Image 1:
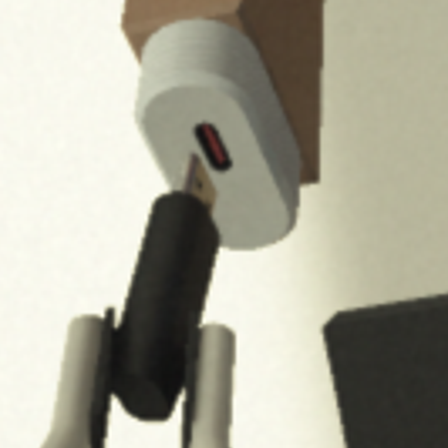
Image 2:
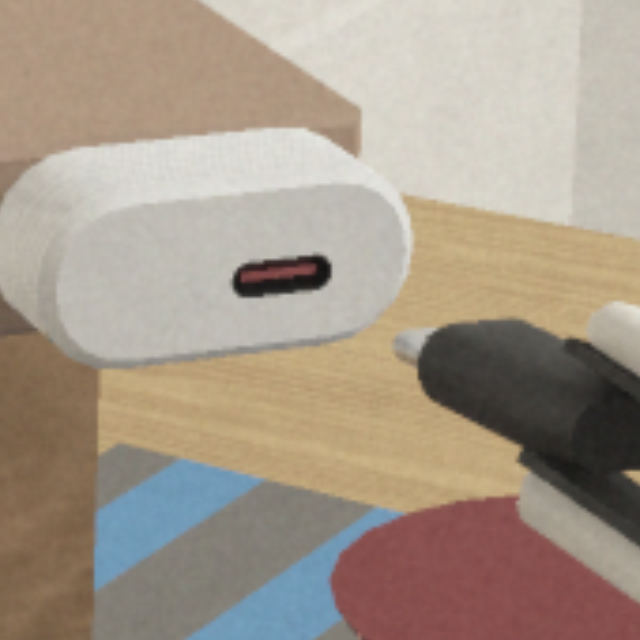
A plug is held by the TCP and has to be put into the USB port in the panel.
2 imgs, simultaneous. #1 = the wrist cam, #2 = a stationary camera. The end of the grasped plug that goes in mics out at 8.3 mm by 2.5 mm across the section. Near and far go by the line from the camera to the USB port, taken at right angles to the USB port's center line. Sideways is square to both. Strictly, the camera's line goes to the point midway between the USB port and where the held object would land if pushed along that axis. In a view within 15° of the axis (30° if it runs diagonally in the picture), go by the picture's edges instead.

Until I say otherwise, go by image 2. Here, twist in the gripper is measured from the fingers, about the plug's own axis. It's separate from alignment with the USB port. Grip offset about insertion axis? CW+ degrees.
-21°
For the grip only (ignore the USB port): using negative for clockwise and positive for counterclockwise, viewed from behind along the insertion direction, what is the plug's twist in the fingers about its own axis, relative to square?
21°
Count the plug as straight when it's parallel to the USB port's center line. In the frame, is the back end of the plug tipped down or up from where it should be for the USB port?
up
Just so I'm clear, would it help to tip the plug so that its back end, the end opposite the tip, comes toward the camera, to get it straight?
No
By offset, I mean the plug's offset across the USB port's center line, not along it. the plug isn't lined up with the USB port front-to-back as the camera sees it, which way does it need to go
forward, toward the camera
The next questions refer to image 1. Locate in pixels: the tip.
(199, 174)
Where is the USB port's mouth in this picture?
(213, 147)
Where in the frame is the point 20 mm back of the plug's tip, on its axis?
(164, 310)
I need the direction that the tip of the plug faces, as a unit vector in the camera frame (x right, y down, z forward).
[0.21, -0.79, 0.58]
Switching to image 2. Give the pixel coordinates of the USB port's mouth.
(282, 276)
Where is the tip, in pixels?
(439, 341)
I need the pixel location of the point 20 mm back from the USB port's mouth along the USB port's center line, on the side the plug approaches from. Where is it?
(392, 361)
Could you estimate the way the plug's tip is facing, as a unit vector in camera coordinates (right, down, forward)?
[-0.31, -0.10, 0.94]
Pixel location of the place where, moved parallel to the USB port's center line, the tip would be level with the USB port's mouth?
(367, 288)
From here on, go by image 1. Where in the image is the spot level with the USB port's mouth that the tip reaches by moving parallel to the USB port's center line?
(207, 101)
